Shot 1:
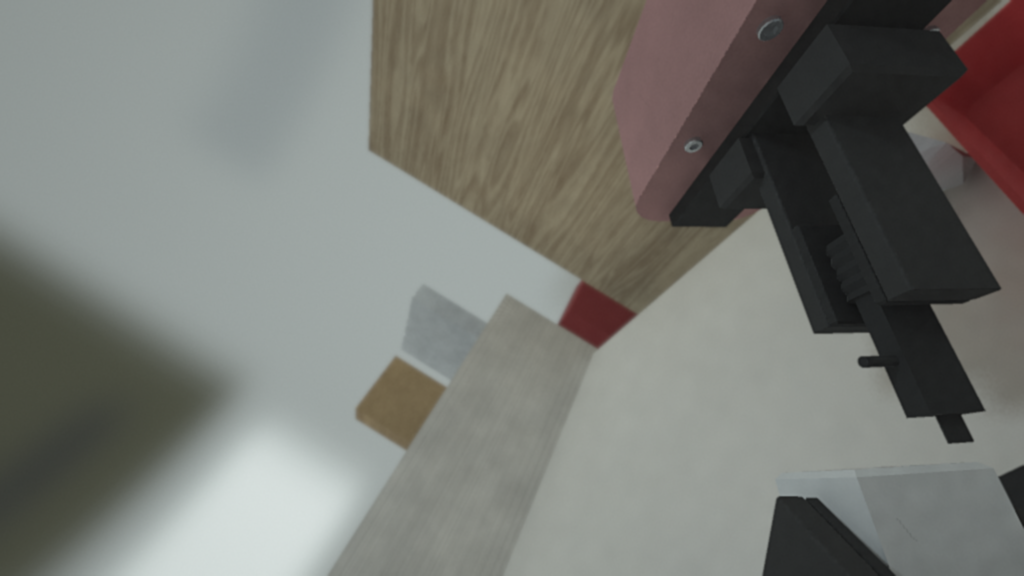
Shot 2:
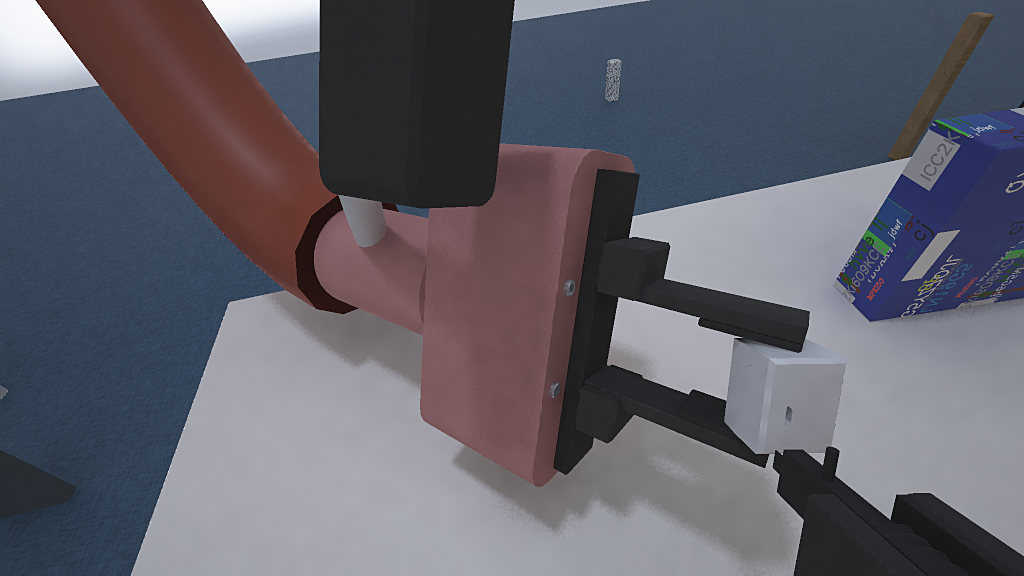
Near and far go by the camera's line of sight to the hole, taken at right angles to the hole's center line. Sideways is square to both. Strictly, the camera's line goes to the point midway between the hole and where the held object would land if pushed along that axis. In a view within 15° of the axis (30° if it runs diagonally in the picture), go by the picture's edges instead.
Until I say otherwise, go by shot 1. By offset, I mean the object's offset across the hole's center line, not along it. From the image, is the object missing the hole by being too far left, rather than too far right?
No
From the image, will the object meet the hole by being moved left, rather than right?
Yes
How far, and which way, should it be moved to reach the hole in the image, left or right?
9.0 mm left
